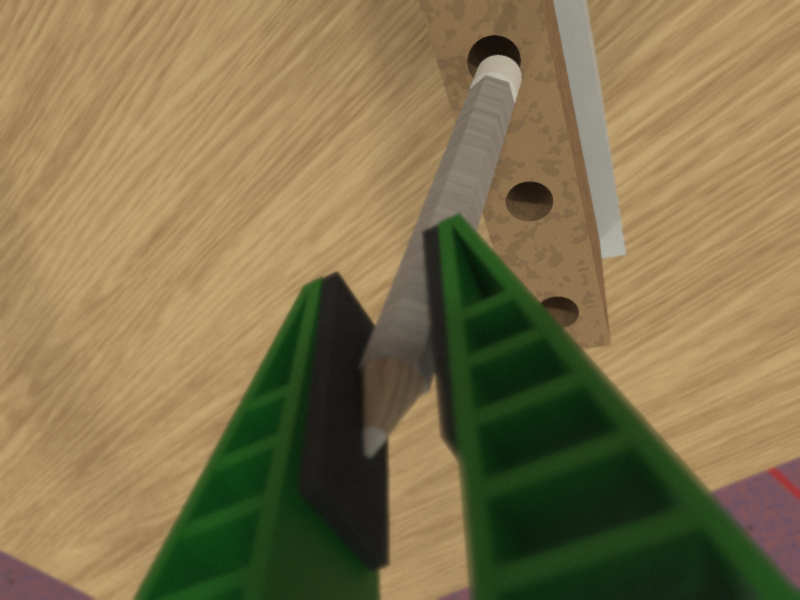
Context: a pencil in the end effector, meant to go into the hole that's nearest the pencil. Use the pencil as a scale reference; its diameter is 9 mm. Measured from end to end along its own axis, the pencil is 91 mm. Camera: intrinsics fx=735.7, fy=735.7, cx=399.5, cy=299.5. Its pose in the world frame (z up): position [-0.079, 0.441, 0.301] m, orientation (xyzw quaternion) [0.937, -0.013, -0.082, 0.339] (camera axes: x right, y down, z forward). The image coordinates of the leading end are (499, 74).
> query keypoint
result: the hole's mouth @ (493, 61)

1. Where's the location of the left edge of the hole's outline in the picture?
(467, 59)
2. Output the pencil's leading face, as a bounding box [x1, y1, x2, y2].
[482, 57, 517, 91]
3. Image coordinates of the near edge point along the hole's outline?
(496, 35)
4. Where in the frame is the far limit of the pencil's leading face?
(497, 90)
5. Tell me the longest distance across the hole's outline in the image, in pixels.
54
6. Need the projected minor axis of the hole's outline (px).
51
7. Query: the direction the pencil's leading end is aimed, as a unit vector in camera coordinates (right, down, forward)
[0.25, -0.67, 0.70]
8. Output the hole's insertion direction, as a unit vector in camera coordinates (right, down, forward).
[0.14, -0.64, 0.76]
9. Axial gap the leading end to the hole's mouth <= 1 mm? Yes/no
Yes
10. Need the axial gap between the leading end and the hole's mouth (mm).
0.6
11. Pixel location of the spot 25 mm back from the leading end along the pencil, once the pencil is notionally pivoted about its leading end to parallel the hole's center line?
(493, 134)
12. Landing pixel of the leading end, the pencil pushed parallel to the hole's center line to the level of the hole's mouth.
(499, 73)
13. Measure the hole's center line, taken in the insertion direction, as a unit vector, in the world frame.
[0.00, 0.00, -1.00]
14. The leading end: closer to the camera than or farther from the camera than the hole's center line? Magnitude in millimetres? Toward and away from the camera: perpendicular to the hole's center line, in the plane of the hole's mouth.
2.3 mm farther
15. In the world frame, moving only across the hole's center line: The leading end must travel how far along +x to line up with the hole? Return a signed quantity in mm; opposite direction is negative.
-1.1
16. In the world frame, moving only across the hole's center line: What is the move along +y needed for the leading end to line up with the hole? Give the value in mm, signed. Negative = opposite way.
2.4
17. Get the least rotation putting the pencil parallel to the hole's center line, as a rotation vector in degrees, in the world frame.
[-3, 7, 0]
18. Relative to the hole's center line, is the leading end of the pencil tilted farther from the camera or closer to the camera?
Closer
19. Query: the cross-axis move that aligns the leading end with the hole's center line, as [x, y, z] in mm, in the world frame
[-1.1, 2.4, 0.0]
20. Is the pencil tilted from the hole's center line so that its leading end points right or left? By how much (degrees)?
6° right
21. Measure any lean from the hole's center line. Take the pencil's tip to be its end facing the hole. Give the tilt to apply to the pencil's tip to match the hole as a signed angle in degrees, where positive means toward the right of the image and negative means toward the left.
-6°
